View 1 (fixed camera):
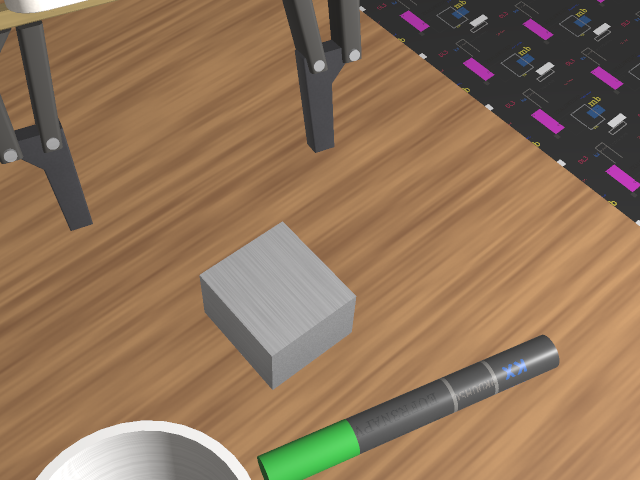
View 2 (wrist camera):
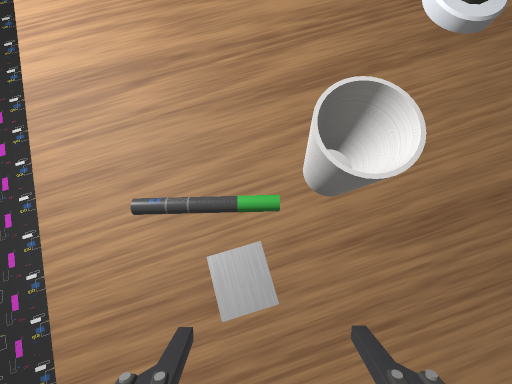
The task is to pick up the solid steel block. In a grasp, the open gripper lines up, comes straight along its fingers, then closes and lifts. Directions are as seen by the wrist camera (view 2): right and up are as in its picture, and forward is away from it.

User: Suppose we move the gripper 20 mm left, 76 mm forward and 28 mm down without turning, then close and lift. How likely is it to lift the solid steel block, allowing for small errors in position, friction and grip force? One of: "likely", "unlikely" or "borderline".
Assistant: unlikely

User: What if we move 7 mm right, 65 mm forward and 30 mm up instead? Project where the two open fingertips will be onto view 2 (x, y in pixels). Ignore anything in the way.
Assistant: [220, 255] and [330, 255]

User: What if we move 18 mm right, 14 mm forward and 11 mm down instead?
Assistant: [226, 338] and [371, 337]

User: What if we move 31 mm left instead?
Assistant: [140, 334] and [298, 332]

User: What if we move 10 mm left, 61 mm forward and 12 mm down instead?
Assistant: [198, 307] and [311, 306]
